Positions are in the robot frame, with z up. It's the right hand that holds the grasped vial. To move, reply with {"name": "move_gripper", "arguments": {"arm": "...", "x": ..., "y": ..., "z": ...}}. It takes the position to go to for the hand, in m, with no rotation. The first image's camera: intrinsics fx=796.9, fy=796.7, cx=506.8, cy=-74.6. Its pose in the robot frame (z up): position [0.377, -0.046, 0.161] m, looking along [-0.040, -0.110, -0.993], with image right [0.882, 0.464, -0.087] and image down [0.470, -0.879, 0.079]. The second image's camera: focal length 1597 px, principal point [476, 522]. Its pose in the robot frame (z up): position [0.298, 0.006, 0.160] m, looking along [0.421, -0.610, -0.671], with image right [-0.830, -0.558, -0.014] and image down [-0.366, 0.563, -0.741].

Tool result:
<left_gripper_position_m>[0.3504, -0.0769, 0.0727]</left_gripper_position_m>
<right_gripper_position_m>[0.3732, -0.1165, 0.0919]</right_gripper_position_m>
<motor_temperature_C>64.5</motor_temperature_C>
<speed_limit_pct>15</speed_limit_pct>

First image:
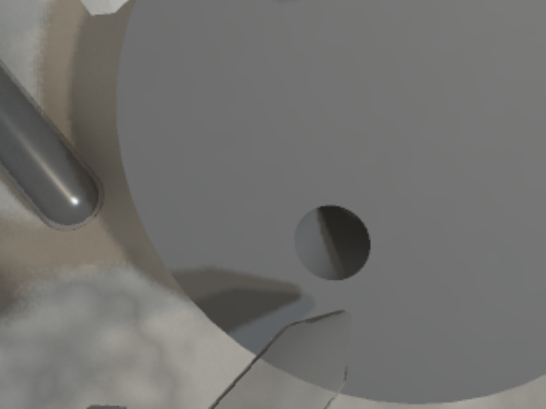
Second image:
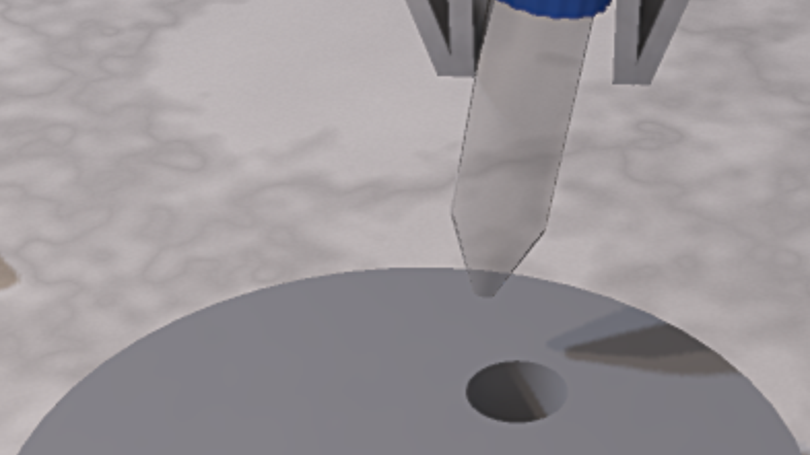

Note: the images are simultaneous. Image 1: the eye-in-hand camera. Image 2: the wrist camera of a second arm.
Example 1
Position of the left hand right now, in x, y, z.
[0.3504, -0.0769, 0.0727]

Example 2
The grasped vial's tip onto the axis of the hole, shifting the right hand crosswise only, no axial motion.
{"name": "move_gripper", "arguments": {"arm": "right", "x": 0.3669, "y": -0.1133, "z": 0.0919}}

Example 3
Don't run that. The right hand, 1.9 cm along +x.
{"name": "move_gripper", "arguments": {"arm": "right", "x": 0.3922, "y": -0.1165, "z": 0.0919}}
